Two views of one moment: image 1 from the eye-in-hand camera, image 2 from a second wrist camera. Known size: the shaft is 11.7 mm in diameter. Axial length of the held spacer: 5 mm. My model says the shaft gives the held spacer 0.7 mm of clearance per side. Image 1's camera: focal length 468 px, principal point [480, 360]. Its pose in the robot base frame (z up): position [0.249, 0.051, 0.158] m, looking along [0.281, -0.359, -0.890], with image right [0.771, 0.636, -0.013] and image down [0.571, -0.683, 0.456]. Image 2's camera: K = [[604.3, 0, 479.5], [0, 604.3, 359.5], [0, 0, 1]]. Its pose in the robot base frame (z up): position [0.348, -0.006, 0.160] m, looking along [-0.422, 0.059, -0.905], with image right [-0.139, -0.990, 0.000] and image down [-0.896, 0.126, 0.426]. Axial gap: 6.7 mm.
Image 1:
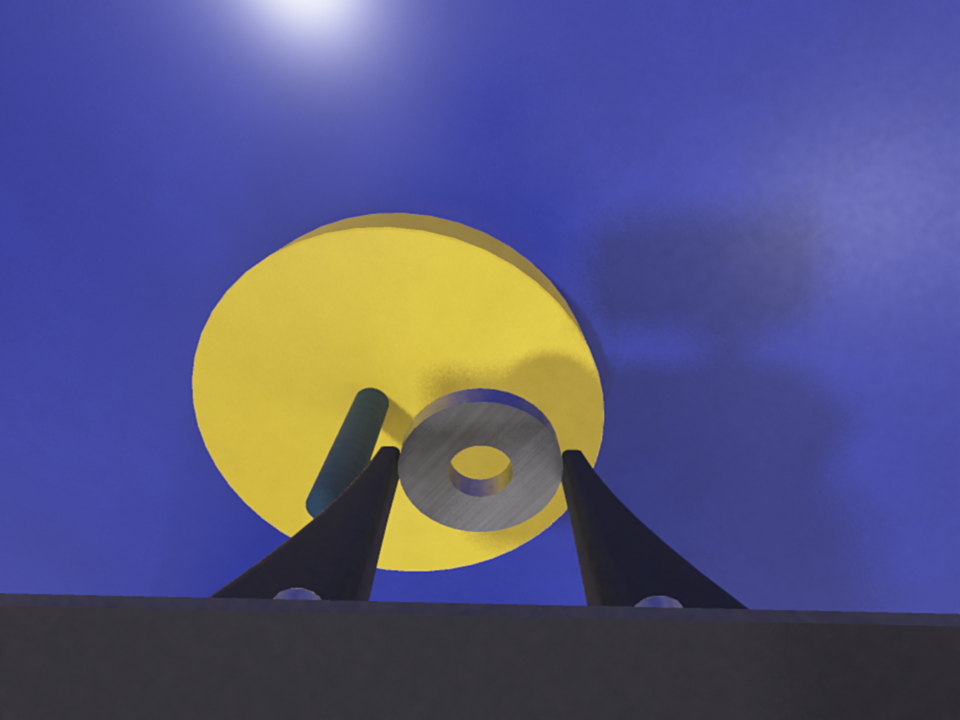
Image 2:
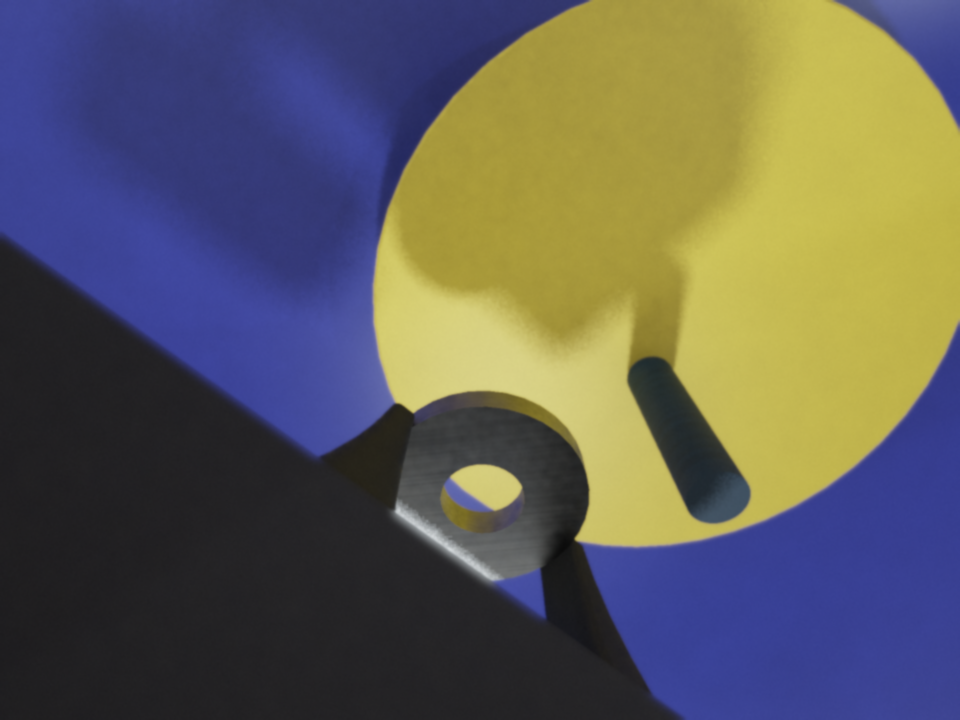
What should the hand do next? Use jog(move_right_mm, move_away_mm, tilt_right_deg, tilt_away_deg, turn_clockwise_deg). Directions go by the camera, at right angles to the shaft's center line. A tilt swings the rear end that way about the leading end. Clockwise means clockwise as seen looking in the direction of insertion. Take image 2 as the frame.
jog(37.3, 22.2, 1, 1, 0)
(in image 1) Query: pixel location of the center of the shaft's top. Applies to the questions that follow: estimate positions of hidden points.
[329, 507]
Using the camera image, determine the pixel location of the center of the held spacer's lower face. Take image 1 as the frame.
[480, 455]
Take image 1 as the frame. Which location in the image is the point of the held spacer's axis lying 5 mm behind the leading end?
[480, 470]
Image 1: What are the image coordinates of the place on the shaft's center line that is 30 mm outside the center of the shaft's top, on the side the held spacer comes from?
[281, 623]
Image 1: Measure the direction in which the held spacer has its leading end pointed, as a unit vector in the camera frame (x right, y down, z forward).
[-0.01, -0.45, 0.89]
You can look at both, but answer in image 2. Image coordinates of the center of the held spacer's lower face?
[483, 479]
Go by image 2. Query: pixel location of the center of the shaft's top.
[718, 498]
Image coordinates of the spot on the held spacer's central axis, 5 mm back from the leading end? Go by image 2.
[482, 498]
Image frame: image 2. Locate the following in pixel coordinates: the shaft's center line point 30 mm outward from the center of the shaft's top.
[797, 638]
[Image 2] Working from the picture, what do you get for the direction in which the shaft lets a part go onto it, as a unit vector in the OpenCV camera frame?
[0.00, -0.43, 0.90]
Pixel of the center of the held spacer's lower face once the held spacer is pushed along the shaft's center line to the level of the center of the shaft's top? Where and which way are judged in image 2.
[482, 456]
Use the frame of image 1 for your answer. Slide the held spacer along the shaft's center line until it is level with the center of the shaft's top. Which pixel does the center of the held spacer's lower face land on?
[480, 436]
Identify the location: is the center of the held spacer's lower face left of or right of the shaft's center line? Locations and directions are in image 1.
Right
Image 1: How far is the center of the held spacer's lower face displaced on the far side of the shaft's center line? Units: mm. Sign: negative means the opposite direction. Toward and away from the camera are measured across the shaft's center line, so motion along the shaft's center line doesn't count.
-30.8
